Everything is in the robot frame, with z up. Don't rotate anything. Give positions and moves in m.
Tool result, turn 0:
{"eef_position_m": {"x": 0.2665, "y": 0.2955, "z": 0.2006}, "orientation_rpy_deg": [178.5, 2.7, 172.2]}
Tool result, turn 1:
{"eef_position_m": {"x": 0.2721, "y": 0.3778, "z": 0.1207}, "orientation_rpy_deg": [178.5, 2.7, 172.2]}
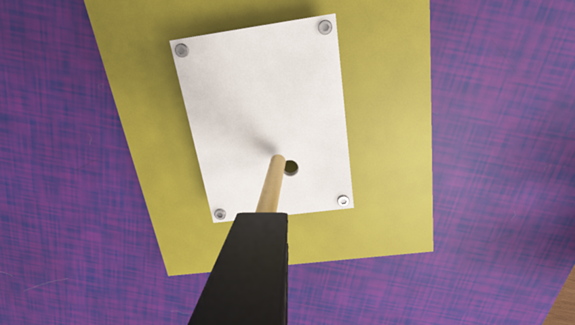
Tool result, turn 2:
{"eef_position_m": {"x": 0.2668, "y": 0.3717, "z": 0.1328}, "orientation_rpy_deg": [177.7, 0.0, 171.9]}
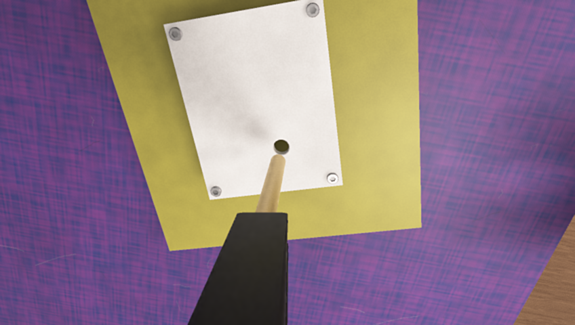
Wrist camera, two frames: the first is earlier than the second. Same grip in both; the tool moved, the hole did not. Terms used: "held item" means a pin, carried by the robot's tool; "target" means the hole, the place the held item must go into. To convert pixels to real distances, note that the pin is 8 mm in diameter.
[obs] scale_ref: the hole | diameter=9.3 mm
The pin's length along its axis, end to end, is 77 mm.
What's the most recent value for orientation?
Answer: [177.7, 0.0, 171.9]
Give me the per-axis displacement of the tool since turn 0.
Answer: {"x": 0.0003, "y": 0.0762, "z": -0.0678}
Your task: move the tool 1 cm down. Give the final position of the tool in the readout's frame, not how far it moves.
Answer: {"x": 0.2668, "y": 0.3717, "z": 0.1228}
